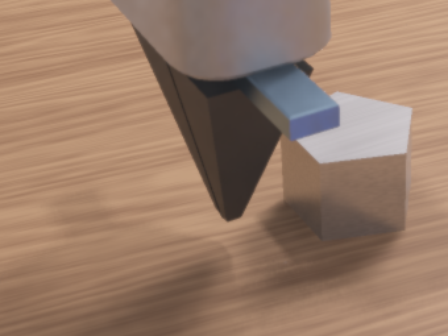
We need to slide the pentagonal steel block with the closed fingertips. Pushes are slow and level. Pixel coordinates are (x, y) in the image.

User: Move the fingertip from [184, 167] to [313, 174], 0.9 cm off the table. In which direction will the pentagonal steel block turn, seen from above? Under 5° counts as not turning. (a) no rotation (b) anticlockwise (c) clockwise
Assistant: a
